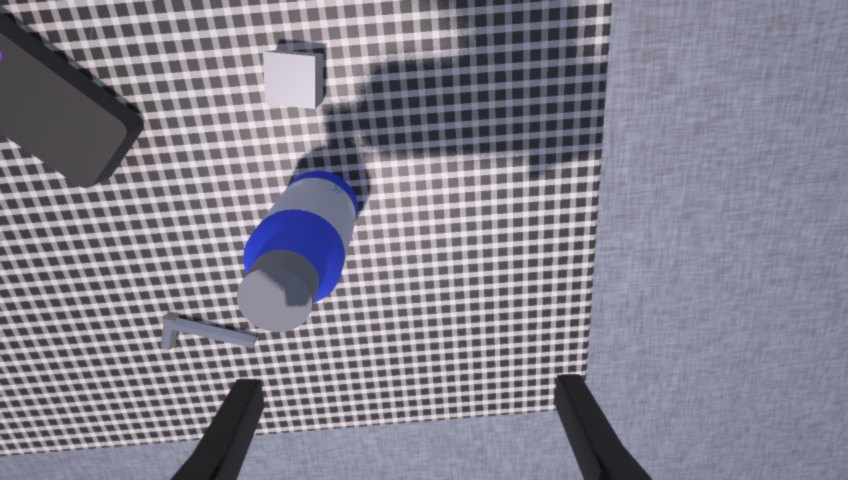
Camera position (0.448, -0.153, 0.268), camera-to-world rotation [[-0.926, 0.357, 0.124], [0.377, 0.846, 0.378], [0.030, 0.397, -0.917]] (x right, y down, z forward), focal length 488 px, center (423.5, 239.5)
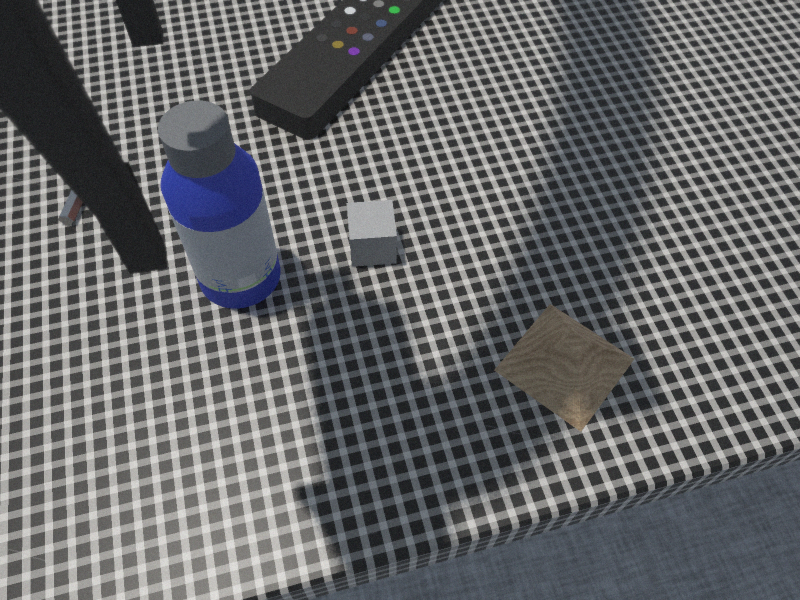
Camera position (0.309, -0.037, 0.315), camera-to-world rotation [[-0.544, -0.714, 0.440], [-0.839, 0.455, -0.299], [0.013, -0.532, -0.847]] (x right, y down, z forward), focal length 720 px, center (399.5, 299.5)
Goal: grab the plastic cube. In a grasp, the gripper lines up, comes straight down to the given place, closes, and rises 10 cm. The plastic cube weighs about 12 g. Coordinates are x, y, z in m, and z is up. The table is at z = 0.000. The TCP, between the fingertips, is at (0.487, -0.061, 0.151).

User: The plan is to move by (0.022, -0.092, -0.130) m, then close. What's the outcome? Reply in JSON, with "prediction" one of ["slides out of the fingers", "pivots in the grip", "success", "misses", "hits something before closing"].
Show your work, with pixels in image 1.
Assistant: Open fingertips: (199, 80) and (384, 80)
Their height above the table: 0.021 m
Way in: clear.
The fingers overlap it by 0.003 m from their tips.
Width at the pads: 0.024 m
Once gripped, the pads press on it head-on.
Weight: about 12 g
Center of mass: (295, 78), 0.000 m horizontally from the middle of where it's gripped
The pads can hold that.
Answer: {"prediction": "success"}

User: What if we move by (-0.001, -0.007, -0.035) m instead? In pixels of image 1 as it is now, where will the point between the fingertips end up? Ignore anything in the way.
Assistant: (405, 309)

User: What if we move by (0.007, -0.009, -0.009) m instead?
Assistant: (379, 356)
